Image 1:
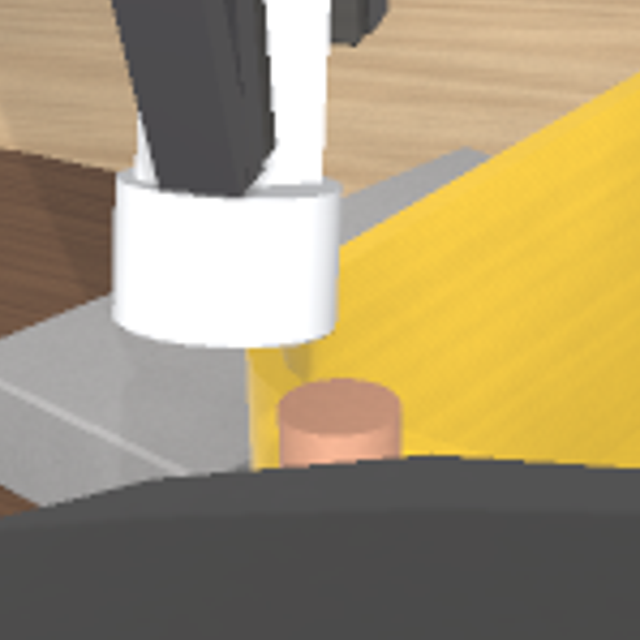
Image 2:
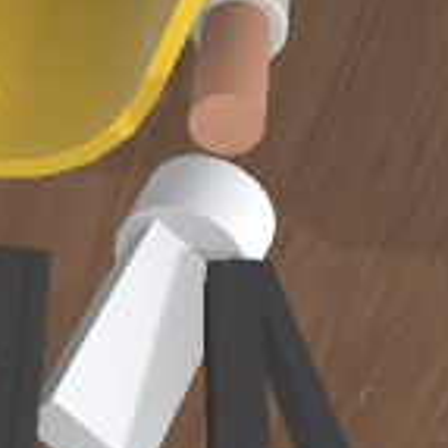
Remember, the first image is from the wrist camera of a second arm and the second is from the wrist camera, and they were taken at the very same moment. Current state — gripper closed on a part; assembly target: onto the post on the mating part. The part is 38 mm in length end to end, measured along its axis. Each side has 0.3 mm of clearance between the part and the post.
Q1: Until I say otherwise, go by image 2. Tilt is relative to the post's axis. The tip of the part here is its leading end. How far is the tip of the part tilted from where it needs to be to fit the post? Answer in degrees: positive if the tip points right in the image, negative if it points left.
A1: +14°
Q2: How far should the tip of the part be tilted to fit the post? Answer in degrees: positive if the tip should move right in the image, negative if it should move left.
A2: -14°
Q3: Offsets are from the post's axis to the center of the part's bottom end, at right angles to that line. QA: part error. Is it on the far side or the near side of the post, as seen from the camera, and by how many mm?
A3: Far side, 8.5 mm
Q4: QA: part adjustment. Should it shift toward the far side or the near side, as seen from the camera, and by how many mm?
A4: Near side, 8.5 mm
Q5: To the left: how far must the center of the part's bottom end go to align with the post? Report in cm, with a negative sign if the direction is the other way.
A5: -0.07
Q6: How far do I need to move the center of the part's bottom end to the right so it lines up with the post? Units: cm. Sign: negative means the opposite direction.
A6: 0.07
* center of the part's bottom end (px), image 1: [224, 324]
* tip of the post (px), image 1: [339, 406]
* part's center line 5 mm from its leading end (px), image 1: [227, 252]
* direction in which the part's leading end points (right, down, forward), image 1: [-0.06, 0.96, 0.28]
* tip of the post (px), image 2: [226, 124]
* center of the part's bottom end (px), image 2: [210, 209]
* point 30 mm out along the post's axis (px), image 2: [206, 308]
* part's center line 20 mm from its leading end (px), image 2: [148, 325]
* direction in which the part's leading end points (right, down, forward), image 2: [0.32, -0.49, 0.81]
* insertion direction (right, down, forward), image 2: [0.07, -0.52, 0.85]
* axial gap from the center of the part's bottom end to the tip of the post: 0.48 cm
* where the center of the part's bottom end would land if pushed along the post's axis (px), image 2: [213, 183]
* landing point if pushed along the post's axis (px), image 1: [227, 386]
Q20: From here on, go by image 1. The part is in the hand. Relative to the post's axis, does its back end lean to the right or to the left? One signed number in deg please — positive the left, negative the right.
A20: -5
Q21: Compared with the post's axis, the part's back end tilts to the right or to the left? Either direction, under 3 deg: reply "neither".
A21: right
